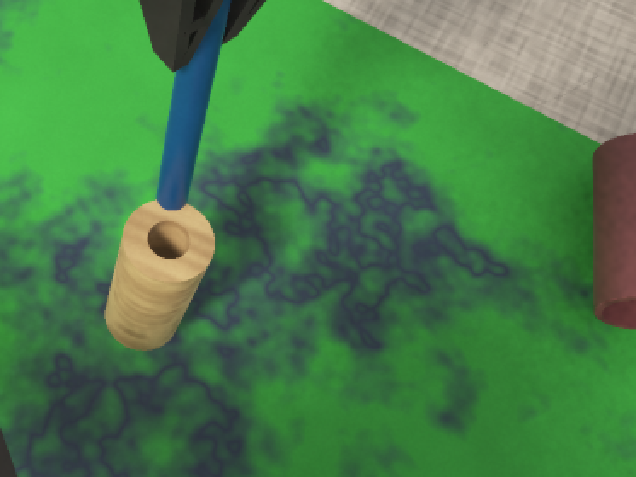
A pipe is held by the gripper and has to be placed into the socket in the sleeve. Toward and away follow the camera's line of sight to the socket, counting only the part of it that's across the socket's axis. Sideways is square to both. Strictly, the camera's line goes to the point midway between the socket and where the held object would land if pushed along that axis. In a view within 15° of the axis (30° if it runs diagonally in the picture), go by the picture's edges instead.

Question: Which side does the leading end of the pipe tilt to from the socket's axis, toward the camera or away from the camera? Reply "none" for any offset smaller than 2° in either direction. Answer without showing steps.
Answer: Toward
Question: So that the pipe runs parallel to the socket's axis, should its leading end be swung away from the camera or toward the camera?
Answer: Away
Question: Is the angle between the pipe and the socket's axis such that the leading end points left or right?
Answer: Right
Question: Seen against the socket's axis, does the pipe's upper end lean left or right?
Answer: Left
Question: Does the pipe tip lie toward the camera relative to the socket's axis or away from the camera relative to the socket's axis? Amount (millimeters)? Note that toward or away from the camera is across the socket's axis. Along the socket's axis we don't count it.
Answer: 10.6 mm away
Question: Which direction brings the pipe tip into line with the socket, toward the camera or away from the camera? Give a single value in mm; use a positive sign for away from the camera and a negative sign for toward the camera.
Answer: -10.6
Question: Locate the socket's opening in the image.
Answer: x=168, y=239
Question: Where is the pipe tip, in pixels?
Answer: x=171, y=197
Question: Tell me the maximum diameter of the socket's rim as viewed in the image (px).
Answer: 43
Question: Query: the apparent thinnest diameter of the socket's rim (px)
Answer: 37
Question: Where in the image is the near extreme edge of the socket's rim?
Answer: x=162, y=257
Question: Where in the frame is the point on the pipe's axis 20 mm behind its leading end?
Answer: x=181, y=144
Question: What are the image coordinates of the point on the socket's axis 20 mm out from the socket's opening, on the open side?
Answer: x=184, y=197
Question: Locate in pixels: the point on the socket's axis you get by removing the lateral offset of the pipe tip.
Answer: x=169, y=238
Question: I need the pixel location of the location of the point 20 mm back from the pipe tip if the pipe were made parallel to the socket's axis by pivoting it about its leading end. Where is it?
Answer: x=187, y=151
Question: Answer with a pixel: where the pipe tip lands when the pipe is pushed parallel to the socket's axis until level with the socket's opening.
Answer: x=171, y=198
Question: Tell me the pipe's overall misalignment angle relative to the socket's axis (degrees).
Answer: 6
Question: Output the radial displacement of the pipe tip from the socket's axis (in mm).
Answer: 10.9
